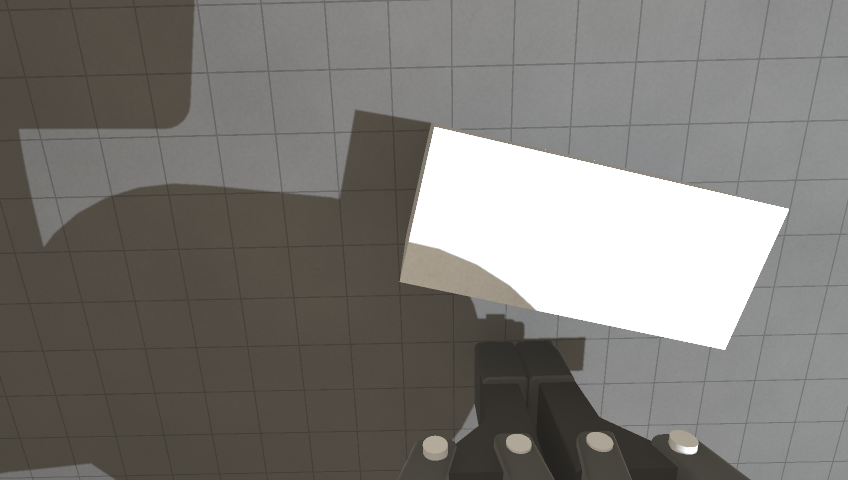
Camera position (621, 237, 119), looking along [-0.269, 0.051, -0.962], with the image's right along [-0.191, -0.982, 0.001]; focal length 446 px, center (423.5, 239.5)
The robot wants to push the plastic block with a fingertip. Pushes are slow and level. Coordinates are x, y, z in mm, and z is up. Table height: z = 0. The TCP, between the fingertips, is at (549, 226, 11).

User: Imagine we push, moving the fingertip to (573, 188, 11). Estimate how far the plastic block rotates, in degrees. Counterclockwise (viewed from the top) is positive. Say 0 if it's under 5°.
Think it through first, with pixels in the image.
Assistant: The push goes from (513, 374) to (649, 267).
In the image, it goes mostly right.
The center of mass is at (563, 225). Projected to the push's height, it's at (556, 219).
The push's line passes below the center of mass.
Pushing right, below the center of mass, turns it counterclockwise.
Answer: 28

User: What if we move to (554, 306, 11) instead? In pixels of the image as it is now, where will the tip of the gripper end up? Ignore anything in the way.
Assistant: (229, 406)

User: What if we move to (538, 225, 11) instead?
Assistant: (522, 406)
